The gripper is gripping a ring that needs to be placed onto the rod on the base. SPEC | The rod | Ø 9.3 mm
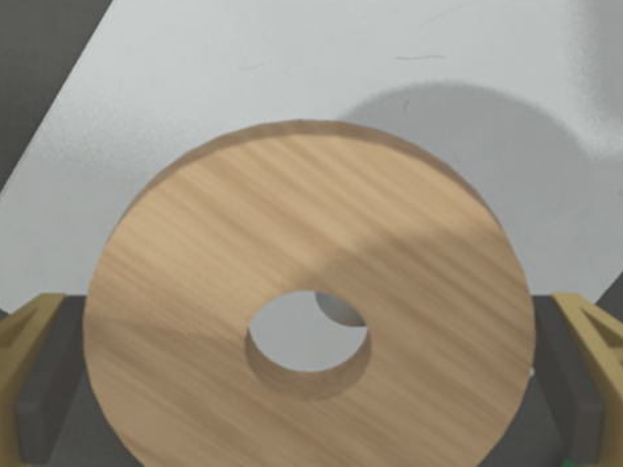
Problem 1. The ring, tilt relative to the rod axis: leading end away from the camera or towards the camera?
away
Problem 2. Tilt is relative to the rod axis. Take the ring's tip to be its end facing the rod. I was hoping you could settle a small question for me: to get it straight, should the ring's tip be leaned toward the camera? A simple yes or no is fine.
Yes
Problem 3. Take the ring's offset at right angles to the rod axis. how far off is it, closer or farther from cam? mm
farther, 2.1 mm
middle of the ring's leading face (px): (308, 319)
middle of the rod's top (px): (357, 290)
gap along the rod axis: 1.8 mm
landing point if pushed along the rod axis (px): (308, 310)
